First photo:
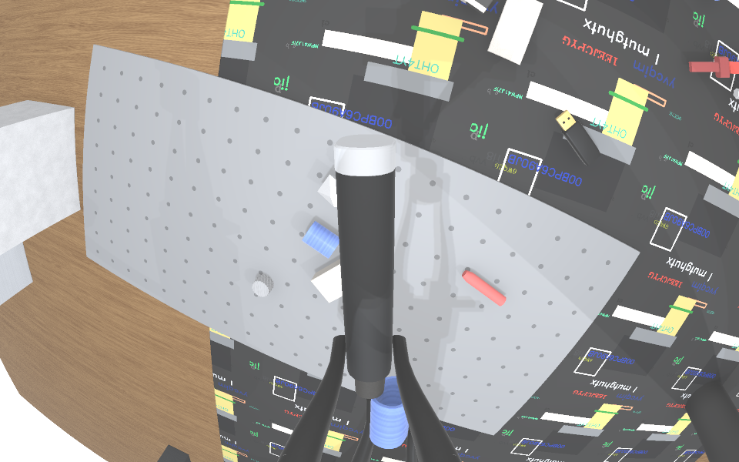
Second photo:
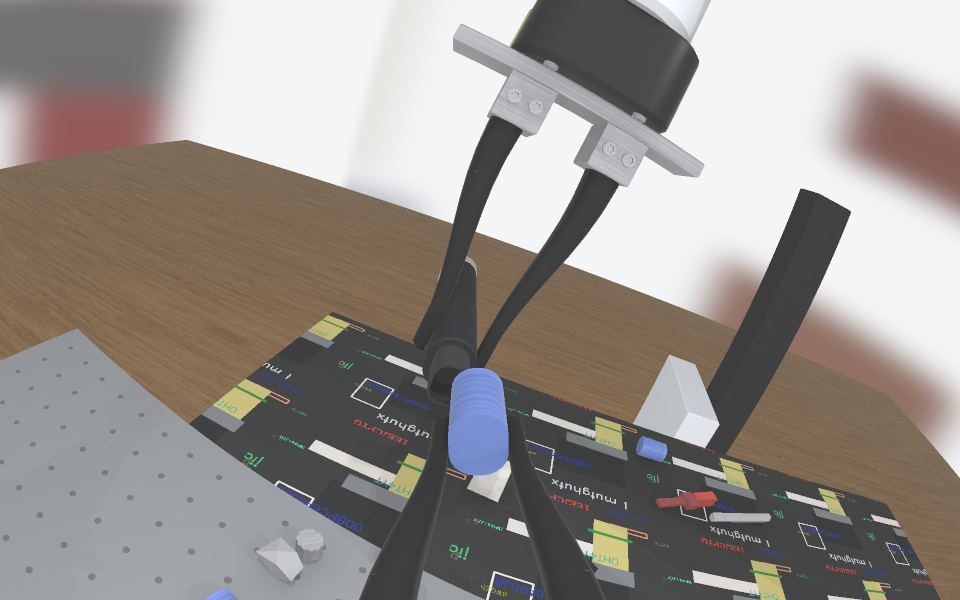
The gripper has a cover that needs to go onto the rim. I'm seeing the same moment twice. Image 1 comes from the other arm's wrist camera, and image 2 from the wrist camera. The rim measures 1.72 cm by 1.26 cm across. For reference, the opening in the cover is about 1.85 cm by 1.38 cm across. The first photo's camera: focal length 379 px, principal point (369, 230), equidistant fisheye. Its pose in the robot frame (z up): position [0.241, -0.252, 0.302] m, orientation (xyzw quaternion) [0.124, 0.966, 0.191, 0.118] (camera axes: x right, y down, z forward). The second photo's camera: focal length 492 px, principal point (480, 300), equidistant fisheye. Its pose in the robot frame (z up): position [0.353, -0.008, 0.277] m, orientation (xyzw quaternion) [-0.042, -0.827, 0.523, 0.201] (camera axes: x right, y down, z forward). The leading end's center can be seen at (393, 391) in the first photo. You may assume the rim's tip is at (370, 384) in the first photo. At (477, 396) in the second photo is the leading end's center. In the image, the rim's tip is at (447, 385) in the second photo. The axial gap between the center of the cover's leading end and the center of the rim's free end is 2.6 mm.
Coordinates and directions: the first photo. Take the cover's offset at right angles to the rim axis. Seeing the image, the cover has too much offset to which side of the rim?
The right
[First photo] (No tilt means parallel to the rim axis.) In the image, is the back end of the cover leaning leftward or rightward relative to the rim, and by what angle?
Leftward, 2°
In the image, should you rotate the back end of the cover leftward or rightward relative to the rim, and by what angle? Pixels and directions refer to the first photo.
Rightward, 2°
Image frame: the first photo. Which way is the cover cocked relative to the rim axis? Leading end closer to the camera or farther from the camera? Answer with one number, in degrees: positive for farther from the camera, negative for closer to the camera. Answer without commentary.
+5
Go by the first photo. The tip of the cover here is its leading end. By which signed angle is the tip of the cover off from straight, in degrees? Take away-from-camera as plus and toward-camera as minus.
+5°
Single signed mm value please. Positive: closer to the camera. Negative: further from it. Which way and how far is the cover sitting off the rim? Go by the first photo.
2
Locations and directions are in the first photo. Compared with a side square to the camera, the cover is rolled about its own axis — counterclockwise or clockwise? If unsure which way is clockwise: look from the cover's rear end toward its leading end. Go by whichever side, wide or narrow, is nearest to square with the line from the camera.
counterclockwise
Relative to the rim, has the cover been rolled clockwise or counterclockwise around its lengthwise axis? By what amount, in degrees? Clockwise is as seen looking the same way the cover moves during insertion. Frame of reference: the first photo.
counterclockwise, 22 degrees
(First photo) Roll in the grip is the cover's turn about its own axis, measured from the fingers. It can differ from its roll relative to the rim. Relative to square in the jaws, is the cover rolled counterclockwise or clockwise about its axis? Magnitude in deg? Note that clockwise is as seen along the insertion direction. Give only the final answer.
0 degrees
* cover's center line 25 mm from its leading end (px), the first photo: (390, 427)
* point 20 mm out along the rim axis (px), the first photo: (370, 411)
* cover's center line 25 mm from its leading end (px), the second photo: (478, 438)
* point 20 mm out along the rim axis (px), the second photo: (444, 422)
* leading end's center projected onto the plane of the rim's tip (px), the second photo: (477, 391)
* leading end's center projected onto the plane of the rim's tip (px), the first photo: (393, 387)
